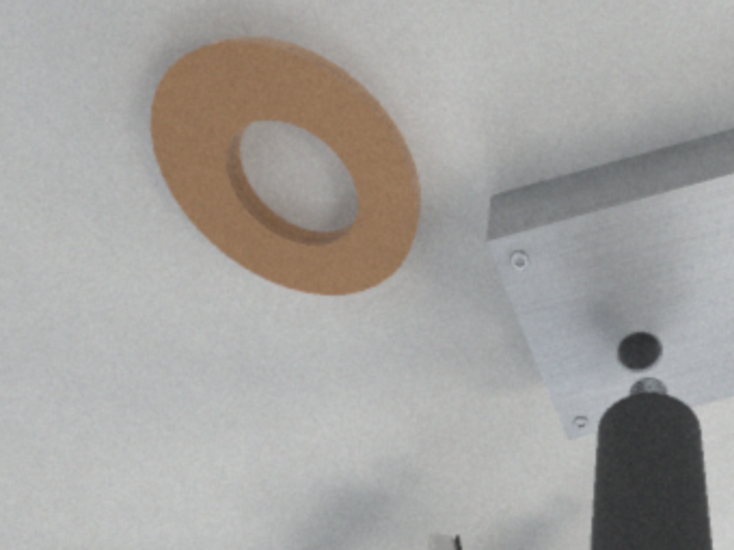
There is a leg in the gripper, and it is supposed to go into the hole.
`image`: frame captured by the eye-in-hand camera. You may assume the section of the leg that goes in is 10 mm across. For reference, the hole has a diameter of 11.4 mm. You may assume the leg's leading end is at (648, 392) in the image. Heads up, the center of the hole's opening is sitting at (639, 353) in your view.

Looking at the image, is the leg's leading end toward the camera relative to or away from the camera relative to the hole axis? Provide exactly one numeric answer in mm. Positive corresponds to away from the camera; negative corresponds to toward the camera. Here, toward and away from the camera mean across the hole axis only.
3

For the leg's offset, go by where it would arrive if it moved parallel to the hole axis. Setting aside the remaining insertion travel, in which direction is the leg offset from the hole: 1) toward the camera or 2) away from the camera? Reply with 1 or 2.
2

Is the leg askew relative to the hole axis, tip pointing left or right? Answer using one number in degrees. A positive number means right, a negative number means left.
9

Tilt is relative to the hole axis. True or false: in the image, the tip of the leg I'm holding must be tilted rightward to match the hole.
False
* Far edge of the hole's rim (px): (644, 370)
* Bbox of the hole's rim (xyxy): [618, 333, 660, 371]
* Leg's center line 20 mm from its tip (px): (649, 445)
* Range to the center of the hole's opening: 14.7 cm
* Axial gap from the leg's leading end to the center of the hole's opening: 14 mm
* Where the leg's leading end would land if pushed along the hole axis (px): (639, 362)
